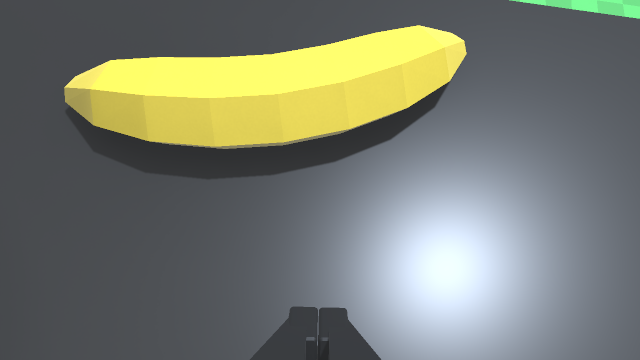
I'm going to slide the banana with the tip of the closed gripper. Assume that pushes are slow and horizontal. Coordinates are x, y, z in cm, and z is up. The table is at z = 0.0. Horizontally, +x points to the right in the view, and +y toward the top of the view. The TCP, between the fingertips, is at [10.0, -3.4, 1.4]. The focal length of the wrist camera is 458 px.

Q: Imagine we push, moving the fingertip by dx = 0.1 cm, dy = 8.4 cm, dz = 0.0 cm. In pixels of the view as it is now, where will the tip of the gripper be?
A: [321, 65]

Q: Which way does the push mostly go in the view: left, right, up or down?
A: up

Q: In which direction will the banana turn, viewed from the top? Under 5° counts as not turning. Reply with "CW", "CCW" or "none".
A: CCW
